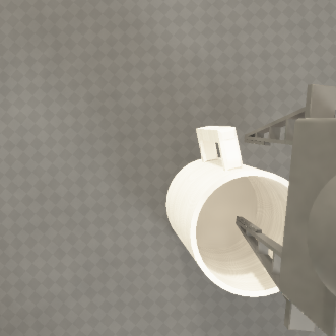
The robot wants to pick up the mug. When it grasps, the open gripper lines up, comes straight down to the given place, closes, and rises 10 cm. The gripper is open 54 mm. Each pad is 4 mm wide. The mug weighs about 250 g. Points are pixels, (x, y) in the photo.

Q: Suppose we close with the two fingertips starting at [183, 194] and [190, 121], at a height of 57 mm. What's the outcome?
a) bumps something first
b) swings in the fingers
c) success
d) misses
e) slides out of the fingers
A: a
